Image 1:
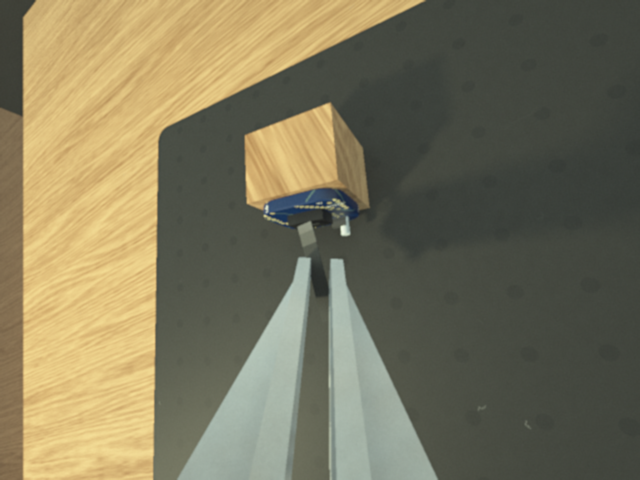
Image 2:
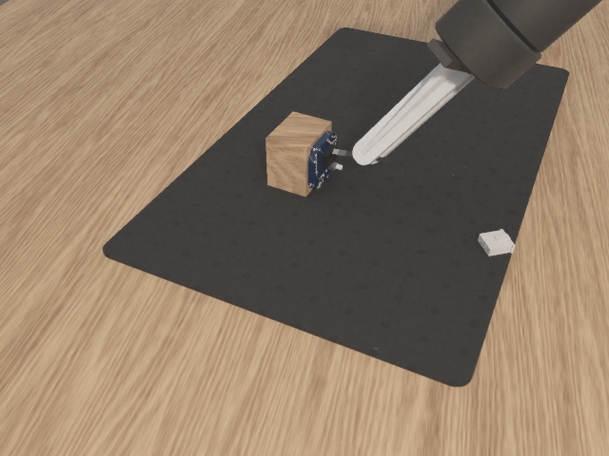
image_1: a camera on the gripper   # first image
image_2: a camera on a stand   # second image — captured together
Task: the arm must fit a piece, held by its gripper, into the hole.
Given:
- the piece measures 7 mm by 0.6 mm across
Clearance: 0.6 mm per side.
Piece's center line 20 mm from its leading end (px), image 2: (358, 155)
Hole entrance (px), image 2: (331, 157)
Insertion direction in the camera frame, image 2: [-0.89, -0.30, 0.34]
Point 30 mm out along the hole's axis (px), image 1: (315, 288)
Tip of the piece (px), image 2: (333, 151)
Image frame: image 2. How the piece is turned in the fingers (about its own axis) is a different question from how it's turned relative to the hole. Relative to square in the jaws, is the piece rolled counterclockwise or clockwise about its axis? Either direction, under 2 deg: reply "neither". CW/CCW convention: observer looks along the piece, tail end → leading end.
Counterclockwise
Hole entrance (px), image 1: (310, 224)
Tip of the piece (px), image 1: (304, 224)
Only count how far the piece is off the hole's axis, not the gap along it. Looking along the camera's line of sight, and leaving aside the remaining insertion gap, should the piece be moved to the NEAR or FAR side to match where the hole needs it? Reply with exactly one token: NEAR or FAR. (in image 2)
FAR
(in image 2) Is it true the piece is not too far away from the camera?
Yes
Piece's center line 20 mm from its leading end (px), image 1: (315, 265)
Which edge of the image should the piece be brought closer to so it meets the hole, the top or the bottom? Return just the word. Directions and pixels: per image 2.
bottom
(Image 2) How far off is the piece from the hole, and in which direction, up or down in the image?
4.7 mm up
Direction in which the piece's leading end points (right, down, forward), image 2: [-0.97, -0.17, 0.20]
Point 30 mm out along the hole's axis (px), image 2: (367, 167)
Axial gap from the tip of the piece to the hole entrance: 0.9 mm
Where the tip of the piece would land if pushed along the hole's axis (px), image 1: (304, 222)
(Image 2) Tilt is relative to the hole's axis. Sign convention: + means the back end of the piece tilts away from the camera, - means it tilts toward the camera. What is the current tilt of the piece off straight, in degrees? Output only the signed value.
+9
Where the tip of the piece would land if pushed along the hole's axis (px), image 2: (332, 151)
